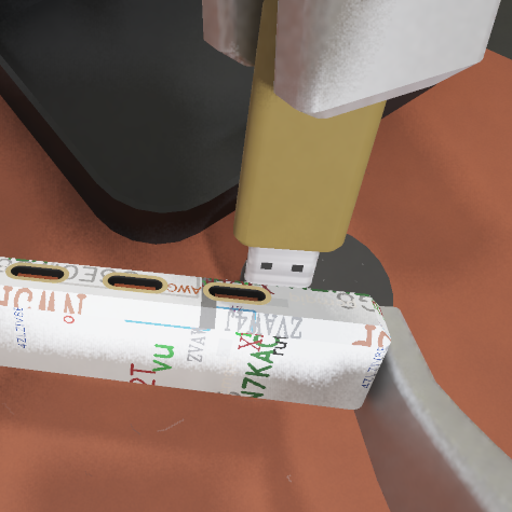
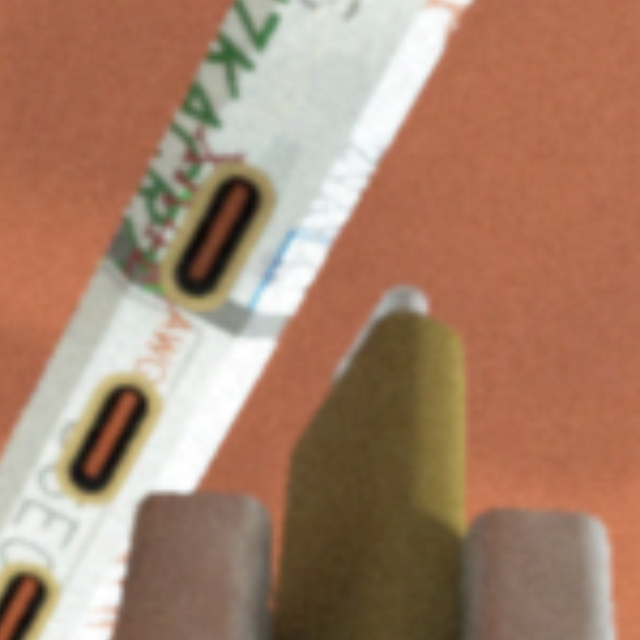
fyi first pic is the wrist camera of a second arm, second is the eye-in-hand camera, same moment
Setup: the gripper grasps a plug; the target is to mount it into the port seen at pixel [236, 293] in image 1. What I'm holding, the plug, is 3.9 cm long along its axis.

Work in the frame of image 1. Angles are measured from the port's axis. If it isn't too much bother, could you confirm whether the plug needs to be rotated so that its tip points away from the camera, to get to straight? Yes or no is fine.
No
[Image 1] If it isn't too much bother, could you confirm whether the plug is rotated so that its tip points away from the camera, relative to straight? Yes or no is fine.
Yes
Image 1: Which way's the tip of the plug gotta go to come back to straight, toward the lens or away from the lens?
Toward
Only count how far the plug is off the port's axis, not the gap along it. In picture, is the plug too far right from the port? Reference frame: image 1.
Yes
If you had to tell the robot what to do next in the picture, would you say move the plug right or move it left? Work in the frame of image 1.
I'd say move it left.
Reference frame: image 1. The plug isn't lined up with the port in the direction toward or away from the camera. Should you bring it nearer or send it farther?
Farther
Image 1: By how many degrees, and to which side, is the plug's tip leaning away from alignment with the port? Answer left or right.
1.9 degrees, right
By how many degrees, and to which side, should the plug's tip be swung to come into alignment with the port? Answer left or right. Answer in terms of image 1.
1.9 degrees, left
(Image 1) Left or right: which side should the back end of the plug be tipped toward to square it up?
Right
